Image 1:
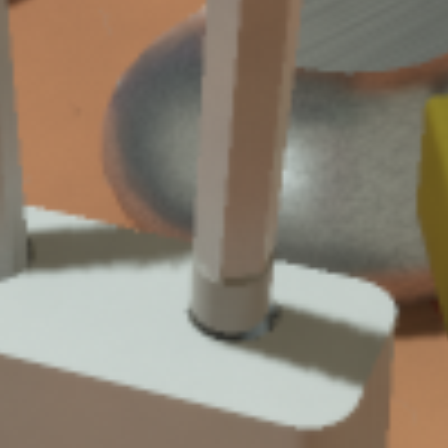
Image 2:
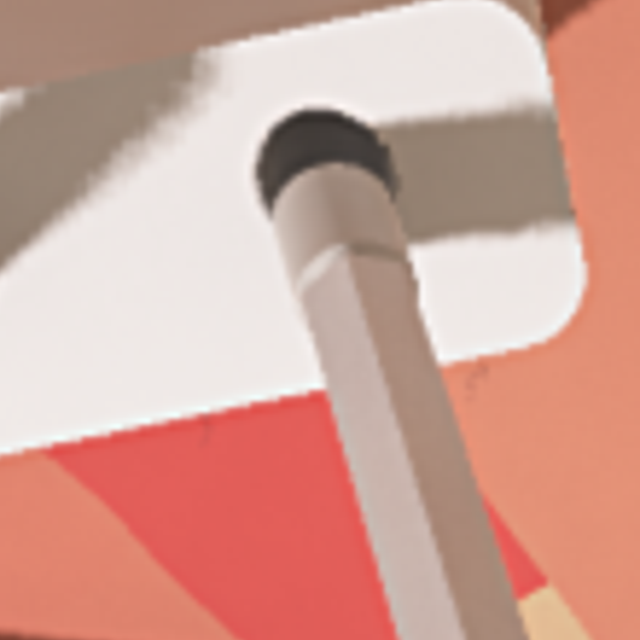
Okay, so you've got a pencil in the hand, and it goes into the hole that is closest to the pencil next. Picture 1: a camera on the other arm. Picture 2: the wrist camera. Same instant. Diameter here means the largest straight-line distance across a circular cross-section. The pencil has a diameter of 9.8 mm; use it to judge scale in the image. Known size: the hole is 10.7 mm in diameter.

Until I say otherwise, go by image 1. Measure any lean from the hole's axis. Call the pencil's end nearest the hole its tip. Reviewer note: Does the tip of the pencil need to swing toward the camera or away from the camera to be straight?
The tip needs to swing 15° toward the camera.

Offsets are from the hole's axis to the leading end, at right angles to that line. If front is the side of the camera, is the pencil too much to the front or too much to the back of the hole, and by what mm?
Too much to the front, 1.6 mm.

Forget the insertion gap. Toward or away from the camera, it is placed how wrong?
Too much toward the camera

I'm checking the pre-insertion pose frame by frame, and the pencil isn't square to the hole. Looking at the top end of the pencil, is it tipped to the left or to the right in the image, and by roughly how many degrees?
To the right, about 3°

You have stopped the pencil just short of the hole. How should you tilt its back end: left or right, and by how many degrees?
Left, 3°
